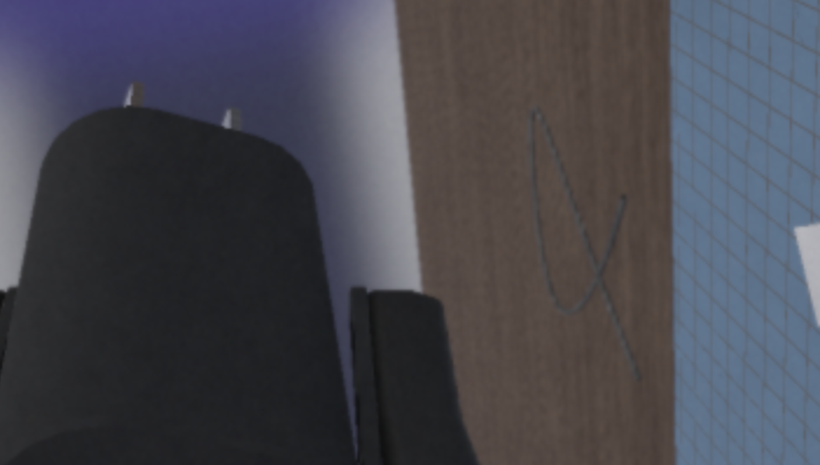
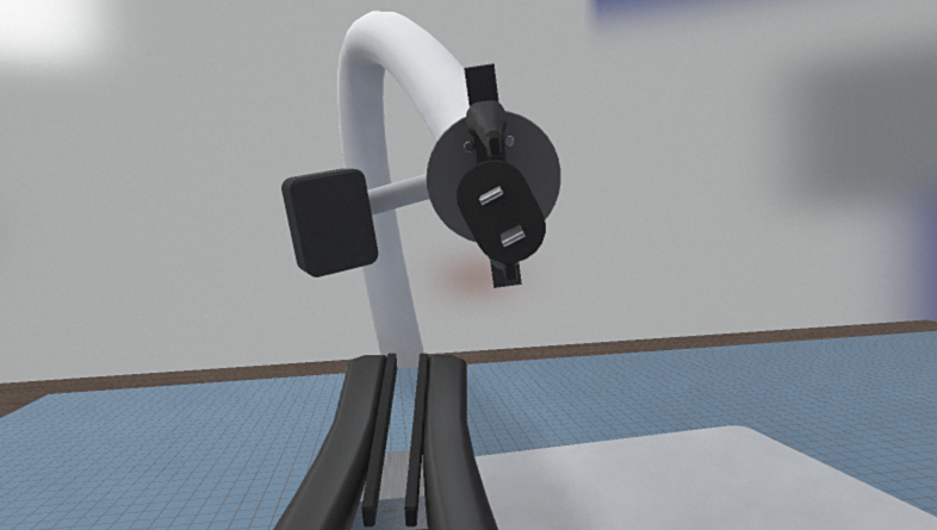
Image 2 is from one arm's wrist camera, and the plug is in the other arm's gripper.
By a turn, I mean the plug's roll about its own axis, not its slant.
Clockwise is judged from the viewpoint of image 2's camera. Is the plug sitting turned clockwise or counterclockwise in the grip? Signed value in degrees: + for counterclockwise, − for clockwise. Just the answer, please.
20
